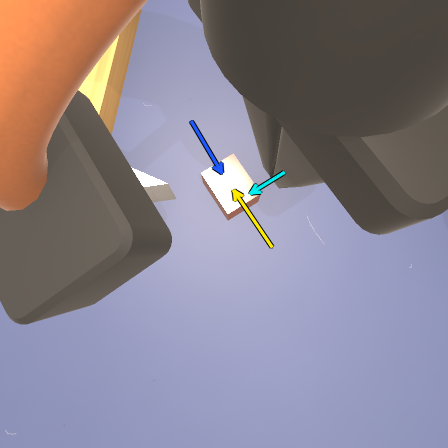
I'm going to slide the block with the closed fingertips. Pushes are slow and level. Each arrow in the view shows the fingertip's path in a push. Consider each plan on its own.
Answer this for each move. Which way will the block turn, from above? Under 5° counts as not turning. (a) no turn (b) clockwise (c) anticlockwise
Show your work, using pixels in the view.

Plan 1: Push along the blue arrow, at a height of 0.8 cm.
Center of mass: (230, 188)
Path: (191, 121) to (221, 172)
The line of the push goes through the center of mass.
That leaves almost no lever to turn it.
Answer: a

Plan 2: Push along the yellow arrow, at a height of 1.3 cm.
Center of mass: (230, 188)
Path: (271, 246) to (234, 191)
The line of the push goes through the center of mass.
That leaves almost no lever to turn it.
Answer: a
